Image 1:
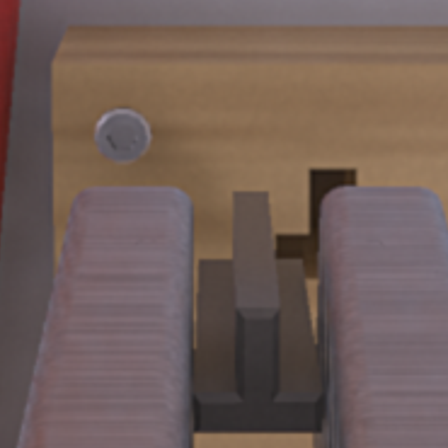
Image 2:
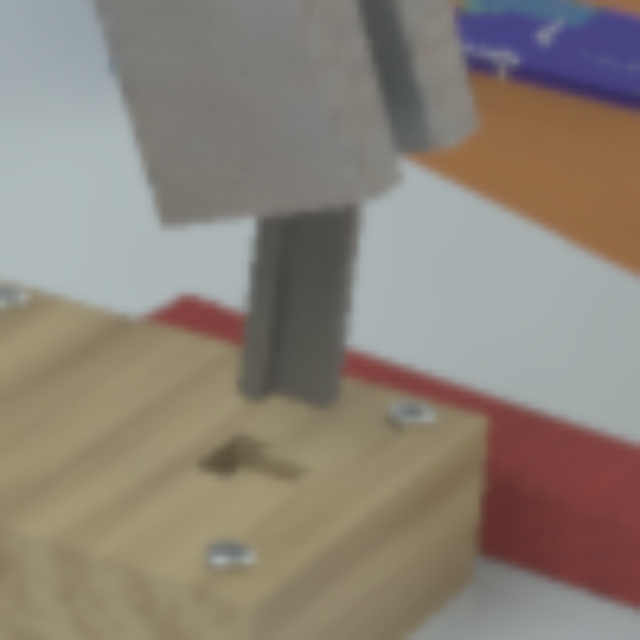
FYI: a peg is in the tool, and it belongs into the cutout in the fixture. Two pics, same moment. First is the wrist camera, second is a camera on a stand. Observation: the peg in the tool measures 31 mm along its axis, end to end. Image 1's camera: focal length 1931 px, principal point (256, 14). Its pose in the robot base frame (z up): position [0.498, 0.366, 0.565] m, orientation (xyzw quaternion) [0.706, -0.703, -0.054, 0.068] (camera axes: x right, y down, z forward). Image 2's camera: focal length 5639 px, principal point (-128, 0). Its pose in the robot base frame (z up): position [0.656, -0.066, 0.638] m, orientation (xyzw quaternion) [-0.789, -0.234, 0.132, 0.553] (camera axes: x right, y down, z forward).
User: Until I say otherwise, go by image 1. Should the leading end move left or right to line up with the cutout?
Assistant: right
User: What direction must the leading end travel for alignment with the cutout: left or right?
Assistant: right
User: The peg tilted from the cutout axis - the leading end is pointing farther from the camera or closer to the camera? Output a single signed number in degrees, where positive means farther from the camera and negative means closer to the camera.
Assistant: 2
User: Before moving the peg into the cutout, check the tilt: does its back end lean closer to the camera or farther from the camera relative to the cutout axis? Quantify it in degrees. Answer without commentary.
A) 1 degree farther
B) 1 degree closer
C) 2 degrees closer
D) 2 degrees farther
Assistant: C
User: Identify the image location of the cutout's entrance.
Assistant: (332, 224)
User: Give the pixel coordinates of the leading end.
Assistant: (250, 240)
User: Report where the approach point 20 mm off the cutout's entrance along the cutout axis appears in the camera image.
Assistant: (349, 305)
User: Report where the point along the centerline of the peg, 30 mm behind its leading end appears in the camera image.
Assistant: (257, 367)
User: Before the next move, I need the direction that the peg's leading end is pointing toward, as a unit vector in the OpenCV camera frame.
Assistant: [-0.02, -0.14, 0.99]
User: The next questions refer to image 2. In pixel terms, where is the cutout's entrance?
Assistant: (258, 463)
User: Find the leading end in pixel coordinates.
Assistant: (294, 396)
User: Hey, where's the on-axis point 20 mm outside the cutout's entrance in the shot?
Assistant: (275, 262)
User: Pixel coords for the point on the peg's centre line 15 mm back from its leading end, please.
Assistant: (311, 247)
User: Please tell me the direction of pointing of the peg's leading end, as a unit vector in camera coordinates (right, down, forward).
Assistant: [-0.08, 0.93, 0.37]
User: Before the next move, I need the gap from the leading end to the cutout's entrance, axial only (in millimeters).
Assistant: 4.2 mm
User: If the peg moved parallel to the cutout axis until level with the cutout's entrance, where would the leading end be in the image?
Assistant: (290, 438)
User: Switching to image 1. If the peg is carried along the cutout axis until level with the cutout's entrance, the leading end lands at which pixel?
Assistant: (249, 225)
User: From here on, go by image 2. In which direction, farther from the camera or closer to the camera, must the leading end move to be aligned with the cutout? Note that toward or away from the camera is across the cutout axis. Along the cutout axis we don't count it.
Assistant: closer
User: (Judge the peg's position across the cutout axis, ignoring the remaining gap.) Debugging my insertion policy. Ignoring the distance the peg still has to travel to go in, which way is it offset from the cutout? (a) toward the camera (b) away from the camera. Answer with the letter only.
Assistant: b
